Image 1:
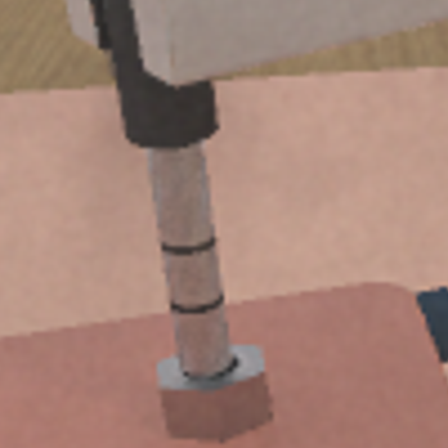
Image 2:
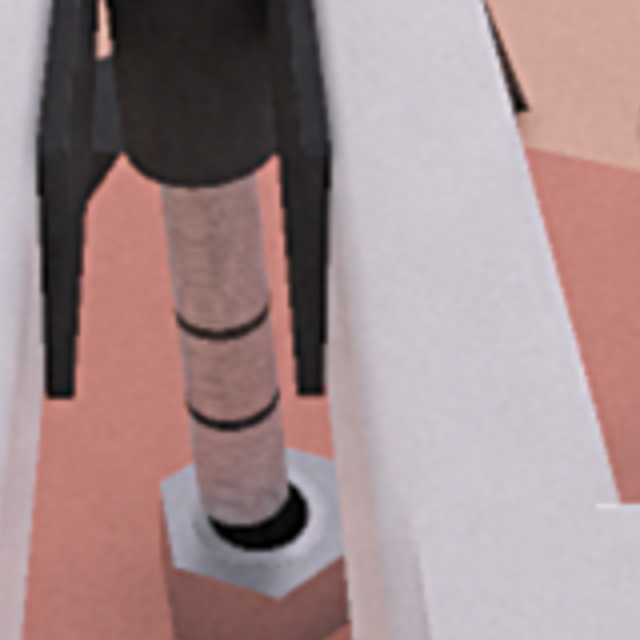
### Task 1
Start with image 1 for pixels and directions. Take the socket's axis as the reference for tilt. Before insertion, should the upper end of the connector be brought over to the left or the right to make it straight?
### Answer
left
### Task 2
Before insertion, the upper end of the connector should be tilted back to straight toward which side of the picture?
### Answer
Left
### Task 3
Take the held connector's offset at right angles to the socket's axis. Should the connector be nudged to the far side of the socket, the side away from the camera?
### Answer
Yes
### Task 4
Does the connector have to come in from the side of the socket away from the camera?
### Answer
No
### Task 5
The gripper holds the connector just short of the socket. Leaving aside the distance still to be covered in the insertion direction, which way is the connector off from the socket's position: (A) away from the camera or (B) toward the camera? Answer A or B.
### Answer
B
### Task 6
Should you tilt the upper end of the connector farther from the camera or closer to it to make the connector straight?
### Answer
farther
